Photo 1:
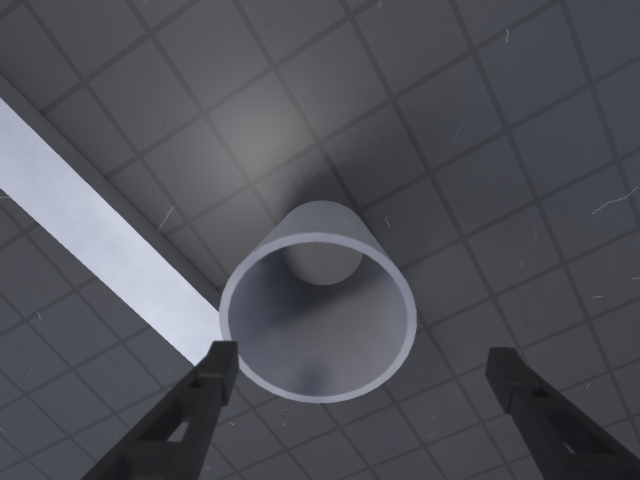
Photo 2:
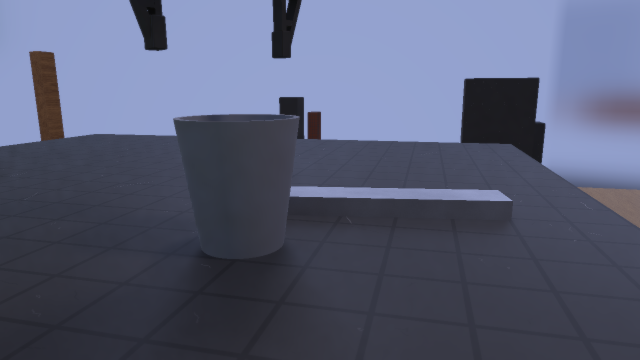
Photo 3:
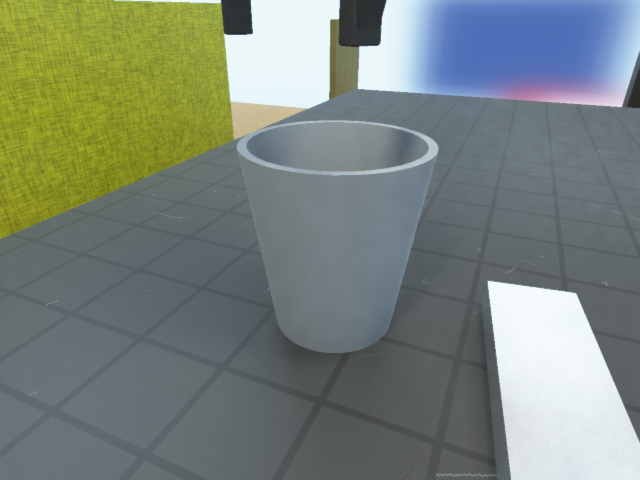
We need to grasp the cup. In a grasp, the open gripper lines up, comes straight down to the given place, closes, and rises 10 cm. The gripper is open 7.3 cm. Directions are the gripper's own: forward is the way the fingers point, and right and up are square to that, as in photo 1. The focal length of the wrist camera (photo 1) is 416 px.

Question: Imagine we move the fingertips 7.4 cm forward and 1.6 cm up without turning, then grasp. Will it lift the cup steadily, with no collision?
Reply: No.

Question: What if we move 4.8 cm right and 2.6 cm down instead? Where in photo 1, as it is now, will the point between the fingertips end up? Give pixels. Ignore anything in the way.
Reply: [510, 429]

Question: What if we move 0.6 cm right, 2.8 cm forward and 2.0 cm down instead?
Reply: [370, 355]

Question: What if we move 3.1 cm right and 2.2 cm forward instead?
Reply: [449, 320]

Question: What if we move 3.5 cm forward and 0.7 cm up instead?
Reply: [356, 282]

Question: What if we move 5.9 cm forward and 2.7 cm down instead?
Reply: [350, 325]

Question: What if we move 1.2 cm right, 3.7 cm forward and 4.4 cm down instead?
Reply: [380, 392]

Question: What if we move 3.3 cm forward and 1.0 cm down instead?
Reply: [354, 326]

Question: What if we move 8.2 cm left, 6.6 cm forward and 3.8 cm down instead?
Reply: [178, 333]
